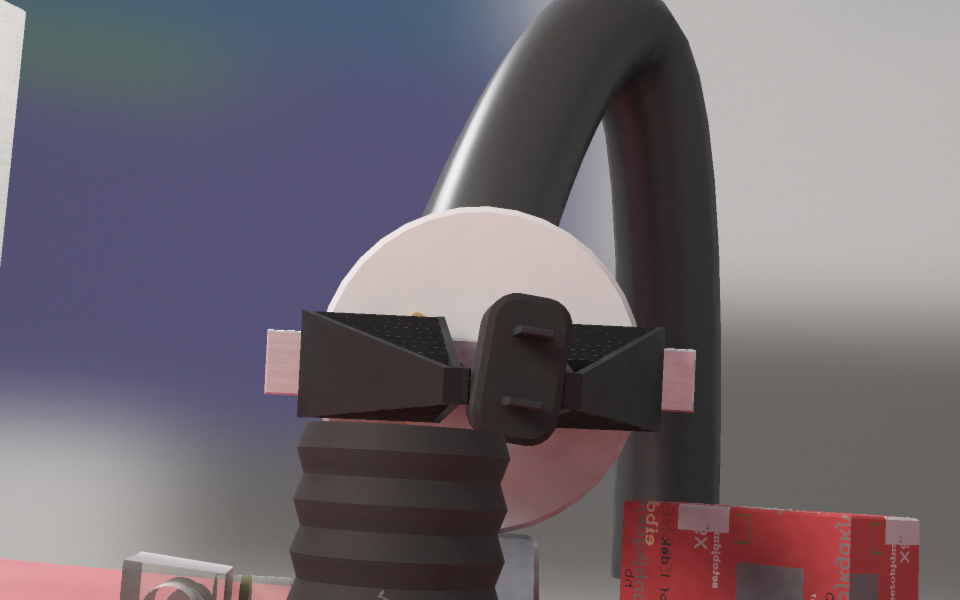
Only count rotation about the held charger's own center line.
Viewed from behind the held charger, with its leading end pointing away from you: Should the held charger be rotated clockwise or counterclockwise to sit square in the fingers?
clockwise
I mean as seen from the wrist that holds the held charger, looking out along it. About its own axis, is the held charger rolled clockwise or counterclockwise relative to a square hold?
counterclockwise
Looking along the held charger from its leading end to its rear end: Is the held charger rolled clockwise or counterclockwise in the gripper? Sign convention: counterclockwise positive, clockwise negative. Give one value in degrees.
-7
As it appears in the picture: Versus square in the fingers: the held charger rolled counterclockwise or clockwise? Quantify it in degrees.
clockwise, 7°
